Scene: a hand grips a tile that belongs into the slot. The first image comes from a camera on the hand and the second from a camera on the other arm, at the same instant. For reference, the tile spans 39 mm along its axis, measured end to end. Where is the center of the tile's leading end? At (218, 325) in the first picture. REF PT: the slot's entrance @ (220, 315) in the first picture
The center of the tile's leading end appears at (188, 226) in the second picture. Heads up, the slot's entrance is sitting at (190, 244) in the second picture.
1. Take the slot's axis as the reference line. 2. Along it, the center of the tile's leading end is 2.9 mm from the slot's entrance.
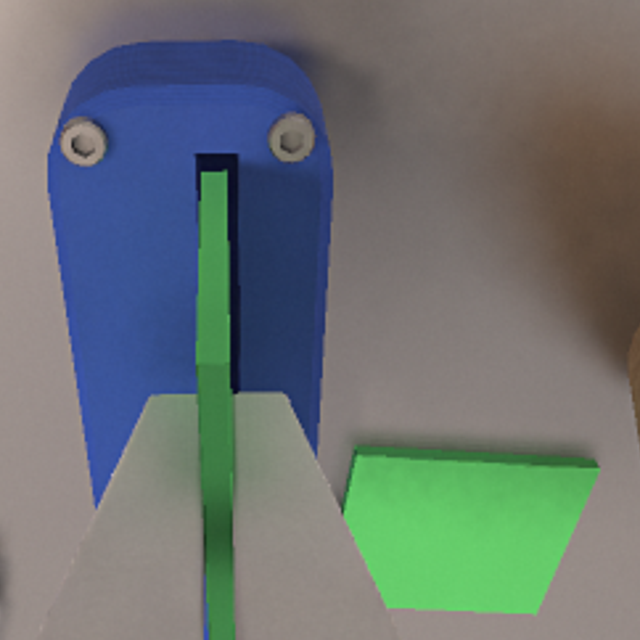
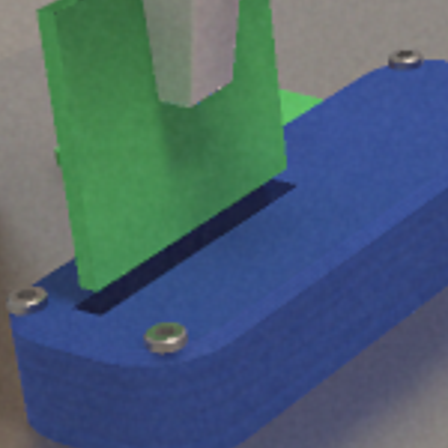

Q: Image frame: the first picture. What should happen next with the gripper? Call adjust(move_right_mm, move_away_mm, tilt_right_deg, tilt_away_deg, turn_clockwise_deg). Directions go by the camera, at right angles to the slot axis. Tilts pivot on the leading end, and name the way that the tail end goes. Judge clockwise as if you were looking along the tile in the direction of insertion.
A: adjust(0.4, 0.3, 0, 0, 0)
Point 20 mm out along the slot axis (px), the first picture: (221, 407)
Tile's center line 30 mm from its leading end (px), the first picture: (218, 478)
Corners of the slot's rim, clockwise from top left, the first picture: (194, 153), (238, 153), (241, 443), (206, 443)
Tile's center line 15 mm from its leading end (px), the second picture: (175, 125)
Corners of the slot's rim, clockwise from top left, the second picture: (71, 308), (270, 178), (299, 184), (101, 316)
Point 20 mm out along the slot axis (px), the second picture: (172, 110)
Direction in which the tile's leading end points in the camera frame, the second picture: [0.12, 0.84, 0.52]
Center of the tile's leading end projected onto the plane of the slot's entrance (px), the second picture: (190, 245)
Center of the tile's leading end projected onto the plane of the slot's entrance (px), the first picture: (218, 313)
